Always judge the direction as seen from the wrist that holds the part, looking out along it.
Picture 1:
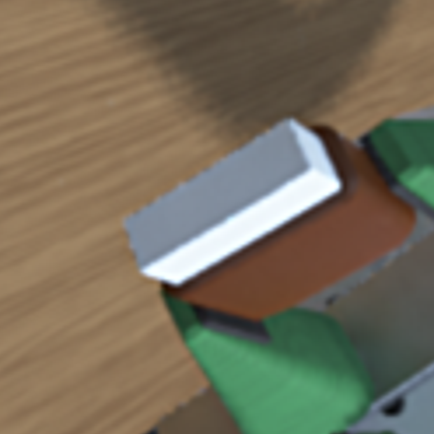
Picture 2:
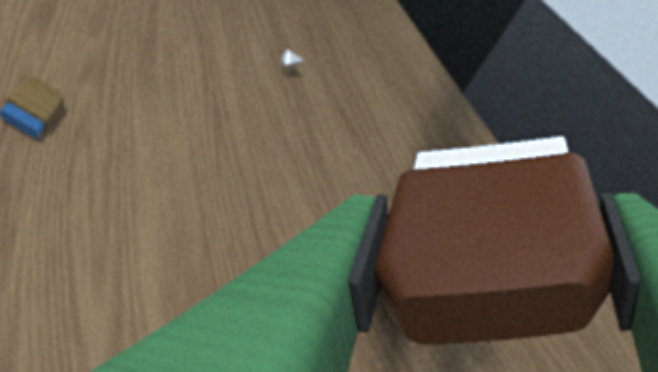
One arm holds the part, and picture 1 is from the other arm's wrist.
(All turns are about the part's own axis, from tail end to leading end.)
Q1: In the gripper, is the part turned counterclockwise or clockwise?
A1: counterclockwise
